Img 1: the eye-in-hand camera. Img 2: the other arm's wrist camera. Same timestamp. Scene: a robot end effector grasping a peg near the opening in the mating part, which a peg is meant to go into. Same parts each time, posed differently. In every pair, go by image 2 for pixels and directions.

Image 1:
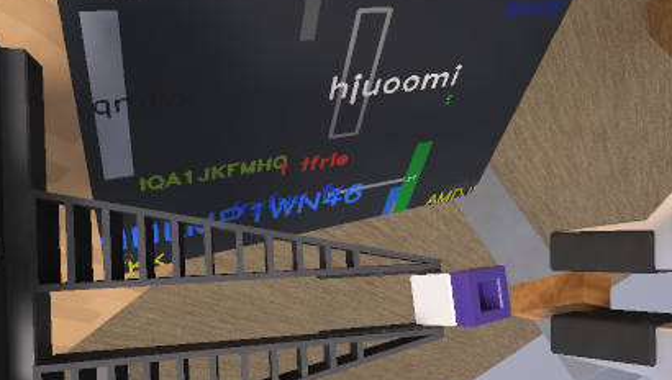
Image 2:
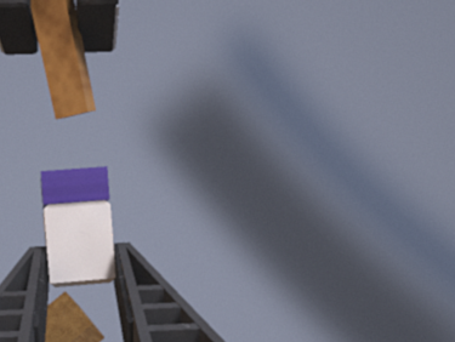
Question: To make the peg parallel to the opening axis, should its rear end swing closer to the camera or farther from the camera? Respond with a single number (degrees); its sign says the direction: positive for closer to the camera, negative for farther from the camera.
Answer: -13
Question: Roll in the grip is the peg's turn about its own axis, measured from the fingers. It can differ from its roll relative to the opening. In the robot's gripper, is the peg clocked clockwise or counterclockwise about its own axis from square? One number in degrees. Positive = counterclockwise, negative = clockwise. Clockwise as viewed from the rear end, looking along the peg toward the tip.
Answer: -14
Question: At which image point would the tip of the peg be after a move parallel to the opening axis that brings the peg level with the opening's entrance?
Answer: (80, 172)

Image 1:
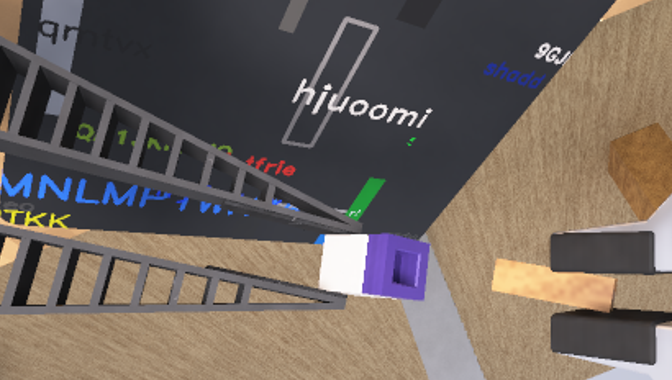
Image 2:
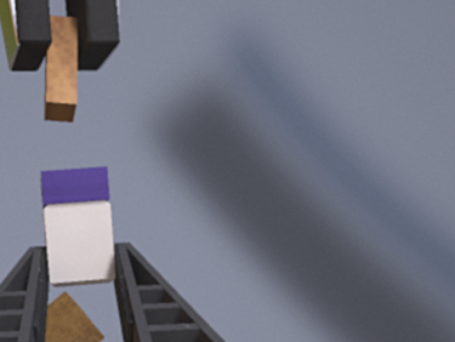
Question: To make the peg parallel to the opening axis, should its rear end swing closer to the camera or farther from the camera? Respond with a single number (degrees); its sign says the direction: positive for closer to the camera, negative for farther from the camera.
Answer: 23
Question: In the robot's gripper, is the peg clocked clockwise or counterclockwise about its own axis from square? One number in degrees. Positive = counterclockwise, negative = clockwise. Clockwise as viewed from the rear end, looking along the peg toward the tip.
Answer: -4
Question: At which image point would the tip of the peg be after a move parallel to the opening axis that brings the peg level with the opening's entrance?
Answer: (65, 181)

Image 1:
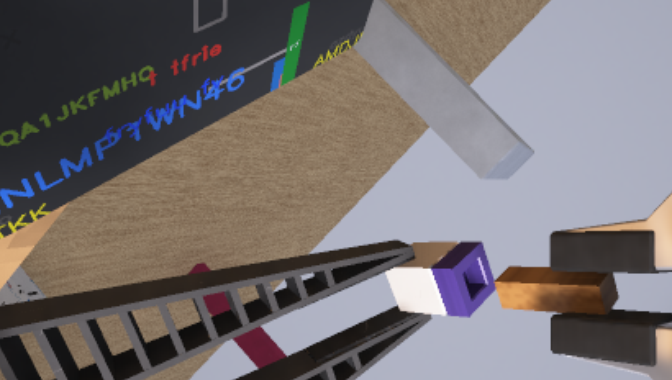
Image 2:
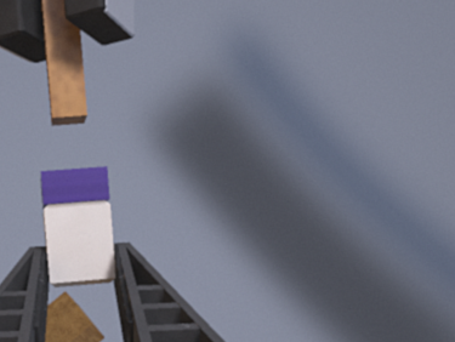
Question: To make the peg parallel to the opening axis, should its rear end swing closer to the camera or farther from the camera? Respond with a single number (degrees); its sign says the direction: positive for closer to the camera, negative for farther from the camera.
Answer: 0
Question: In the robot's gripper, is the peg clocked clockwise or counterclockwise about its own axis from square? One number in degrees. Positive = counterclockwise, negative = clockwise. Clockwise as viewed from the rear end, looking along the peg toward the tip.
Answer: 28
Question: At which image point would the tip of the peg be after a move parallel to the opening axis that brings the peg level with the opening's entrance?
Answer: (72, 171)
